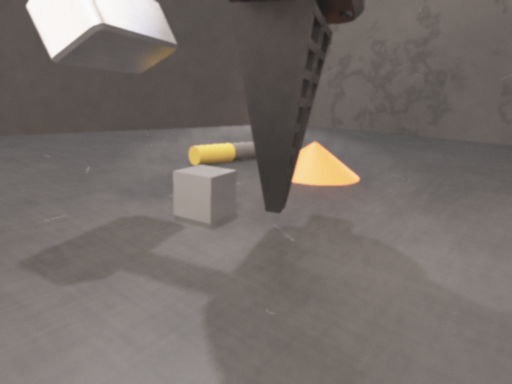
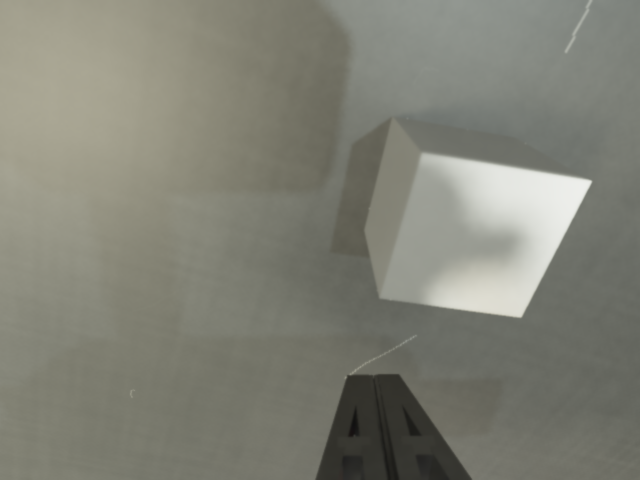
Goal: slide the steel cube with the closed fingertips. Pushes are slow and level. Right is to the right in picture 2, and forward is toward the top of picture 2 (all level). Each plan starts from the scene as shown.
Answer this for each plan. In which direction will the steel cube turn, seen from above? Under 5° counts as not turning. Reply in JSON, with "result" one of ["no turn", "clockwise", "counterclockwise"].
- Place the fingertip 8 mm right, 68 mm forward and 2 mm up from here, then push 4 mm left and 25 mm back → {"result": "counterclockwise"}
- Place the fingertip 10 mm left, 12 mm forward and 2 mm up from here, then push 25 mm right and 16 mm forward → {"result": "counterclockwise"}
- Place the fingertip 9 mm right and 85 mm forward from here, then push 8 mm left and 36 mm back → {"result": "counterclockwise"}
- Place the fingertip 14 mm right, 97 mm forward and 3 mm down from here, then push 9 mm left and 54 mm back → {"result": "counterclockwise"}
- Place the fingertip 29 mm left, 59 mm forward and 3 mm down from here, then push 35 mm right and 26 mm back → {"result": "counterclockwise"}
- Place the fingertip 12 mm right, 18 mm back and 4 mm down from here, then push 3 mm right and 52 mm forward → {"result": "counterclockwise"}
